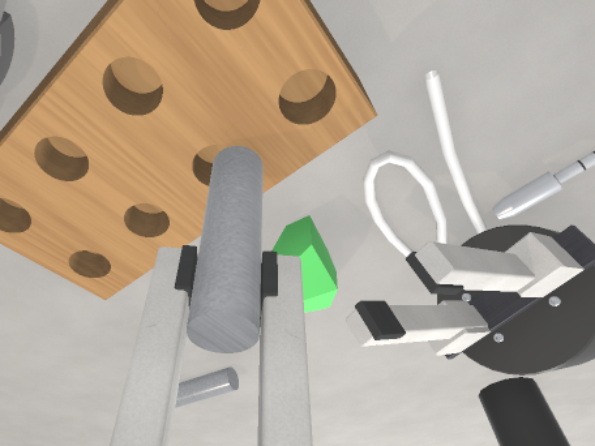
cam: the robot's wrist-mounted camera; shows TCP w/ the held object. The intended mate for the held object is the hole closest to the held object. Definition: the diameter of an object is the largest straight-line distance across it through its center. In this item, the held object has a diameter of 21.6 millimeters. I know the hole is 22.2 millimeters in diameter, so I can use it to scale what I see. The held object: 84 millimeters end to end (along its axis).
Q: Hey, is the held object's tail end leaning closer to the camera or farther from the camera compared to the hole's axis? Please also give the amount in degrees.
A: 0 degrees
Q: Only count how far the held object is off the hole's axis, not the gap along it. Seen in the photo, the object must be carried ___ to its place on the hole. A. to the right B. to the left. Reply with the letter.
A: B
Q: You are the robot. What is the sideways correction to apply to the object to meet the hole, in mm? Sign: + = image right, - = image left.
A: -8.8 mm
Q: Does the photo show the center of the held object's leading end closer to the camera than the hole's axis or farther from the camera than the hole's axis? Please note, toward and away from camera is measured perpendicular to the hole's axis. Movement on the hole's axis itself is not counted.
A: closer
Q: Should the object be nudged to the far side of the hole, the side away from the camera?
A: Yes
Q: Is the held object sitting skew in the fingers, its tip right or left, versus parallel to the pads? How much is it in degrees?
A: 0 degrees
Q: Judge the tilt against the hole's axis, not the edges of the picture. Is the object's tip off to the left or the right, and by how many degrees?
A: The right, 5°
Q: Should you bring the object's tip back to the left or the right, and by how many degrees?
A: The left, 5°
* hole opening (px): x=217, y=167
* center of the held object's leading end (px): x=237, y=168
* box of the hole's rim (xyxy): [192, 144, 242, 187]
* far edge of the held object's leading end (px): x=238, y=188
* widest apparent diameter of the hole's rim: 50 px
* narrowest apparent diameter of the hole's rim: 43 px
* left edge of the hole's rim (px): x=192, y=167
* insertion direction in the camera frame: [-0.03, -0.75, 0.66]
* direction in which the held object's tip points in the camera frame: [0.06, -0.75, 0.66]
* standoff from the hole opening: 5.2 mm
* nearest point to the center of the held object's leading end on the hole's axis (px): x=217, y=174
